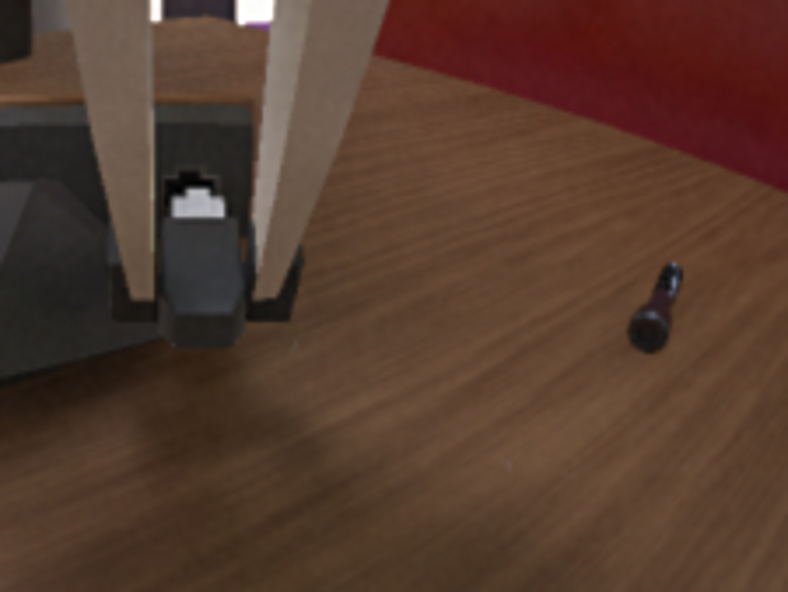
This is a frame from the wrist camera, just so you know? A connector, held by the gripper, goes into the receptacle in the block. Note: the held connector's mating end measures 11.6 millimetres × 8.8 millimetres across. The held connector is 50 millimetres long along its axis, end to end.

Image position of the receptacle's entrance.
[189, 192]
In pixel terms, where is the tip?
[197, 209]
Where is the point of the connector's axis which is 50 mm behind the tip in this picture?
[203, 330]
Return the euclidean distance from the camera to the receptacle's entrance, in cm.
19.0 cm
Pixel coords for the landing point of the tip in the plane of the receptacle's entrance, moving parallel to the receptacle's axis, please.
[196, 197]
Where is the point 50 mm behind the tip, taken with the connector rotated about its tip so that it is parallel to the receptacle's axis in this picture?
[206, 315]
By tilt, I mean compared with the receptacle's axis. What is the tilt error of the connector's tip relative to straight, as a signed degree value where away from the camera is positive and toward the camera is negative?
-4°
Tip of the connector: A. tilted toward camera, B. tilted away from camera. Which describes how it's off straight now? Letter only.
A
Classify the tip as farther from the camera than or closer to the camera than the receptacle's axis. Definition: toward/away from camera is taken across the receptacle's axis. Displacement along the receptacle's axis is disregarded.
farther
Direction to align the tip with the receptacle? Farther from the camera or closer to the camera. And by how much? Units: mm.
closer, 1.5 mm
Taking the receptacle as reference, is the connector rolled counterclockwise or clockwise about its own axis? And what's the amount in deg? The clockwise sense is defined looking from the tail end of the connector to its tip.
0°
